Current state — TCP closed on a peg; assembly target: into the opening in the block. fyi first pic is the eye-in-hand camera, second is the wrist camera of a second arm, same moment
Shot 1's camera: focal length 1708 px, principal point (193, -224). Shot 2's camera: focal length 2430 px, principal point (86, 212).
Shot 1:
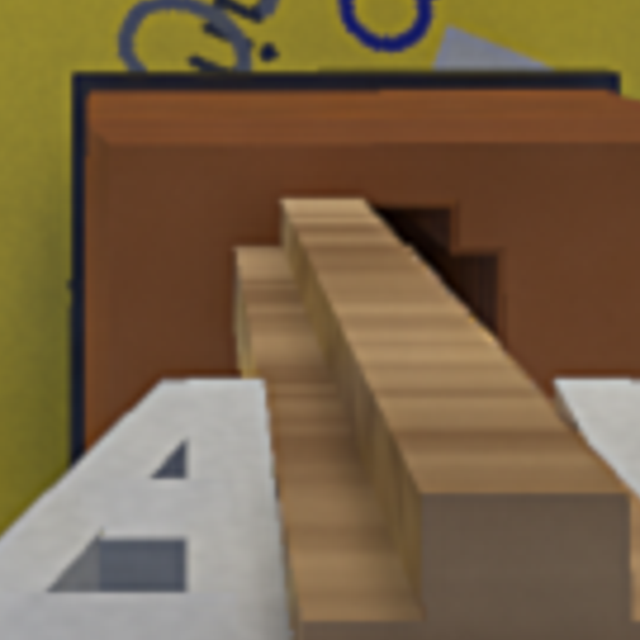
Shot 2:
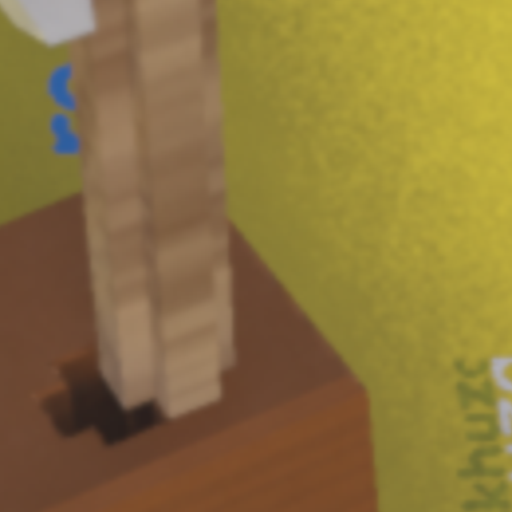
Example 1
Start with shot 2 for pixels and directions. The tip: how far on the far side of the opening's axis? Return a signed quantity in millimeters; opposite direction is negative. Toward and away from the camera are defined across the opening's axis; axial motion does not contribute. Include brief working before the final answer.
Shot 2: tip at (167, 369), opening at (109, 390)
Shot 1: tip at (322, 288), opening at (408, 301)
Let g be the gap along the axis, d the offset away from shot 2's camera, and s the offset to the right in shot 2
s ≈ 6.1 mm
In shot 2 it looks 1.0 mm out along the axis: 0.69 g + 0.72 d - 0.01 s = 1.0
In shot 1 it looks -3.8 mm across the axis (right is positive): -0.87 d - 0.5 s = -3.8
Solving: g = 0.6 mm, d = 0.9 mm
=> 0.9

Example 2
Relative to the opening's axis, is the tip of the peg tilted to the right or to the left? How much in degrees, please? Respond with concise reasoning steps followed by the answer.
Tip at (167, 369)
30 mm back along its center line: (150, 142)
If it were straight, that would be at (130, 142)
The difference has a component of 20.0 px to the right
At about 11.0 px/mm, that's 20.0 / 11.0 = 1.8 mm
Its rear end leans asin(1.8 / 30) = 3° that way, so its tip points to the left
=> 3 degrees left

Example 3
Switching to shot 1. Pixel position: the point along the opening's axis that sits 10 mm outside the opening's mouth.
(436, 333)

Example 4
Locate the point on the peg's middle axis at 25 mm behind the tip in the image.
(356, 361)

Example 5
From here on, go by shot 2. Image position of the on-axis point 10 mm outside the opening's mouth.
(96, 319)

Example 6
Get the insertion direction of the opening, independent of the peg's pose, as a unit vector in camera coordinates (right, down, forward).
[0.14, 0.73, 0.67]

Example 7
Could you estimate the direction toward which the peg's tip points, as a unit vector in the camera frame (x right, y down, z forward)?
[0.07, 0.73, 0.68]

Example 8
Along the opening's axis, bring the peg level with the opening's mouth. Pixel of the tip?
(168, 373)

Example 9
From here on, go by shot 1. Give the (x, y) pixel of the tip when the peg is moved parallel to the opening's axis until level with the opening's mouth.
(321, 286)

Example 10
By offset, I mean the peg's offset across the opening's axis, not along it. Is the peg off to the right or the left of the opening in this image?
The left

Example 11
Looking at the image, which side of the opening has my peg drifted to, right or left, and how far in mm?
Left, 6.0 mm

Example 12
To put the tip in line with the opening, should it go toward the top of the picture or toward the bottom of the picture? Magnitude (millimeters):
1.1 mm down

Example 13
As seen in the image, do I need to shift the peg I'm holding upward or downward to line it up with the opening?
downward

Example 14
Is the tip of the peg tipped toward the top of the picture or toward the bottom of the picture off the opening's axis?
down

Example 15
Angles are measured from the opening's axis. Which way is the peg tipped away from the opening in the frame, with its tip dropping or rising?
dropping
